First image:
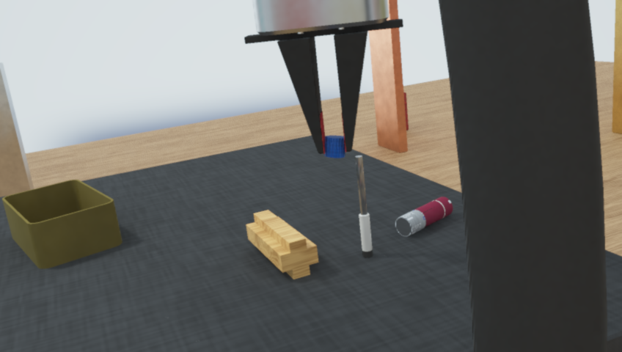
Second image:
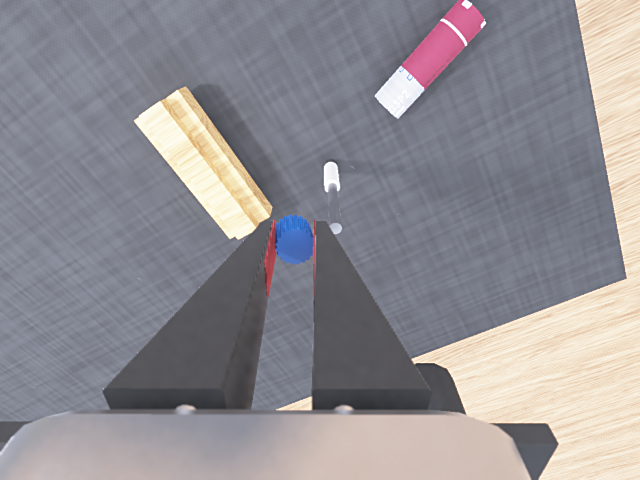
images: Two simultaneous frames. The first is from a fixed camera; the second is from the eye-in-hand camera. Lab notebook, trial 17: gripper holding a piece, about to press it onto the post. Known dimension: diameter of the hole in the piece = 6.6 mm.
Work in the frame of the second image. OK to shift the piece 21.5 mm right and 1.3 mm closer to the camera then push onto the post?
No. Tilt the piece's back end 8° left and 5° farther from the camera, pivoting on its leading end. Then make that move, and push it straight on.
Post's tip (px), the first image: (358, 156)
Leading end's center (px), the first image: (334, 156)
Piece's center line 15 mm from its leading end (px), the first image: (335, 139)
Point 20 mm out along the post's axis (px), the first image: (356, 134)
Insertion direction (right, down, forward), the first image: [0.11, 0.95, 0.28]
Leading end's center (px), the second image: (292, 231)
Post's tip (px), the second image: (335, 228)
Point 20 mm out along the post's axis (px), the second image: (337, 248)
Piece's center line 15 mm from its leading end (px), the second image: (295, 244)
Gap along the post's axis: 2.1 mm
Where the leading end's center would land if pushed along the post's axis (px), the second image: (292, 229)
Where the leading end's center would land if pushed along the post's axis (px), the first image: (334, 158)
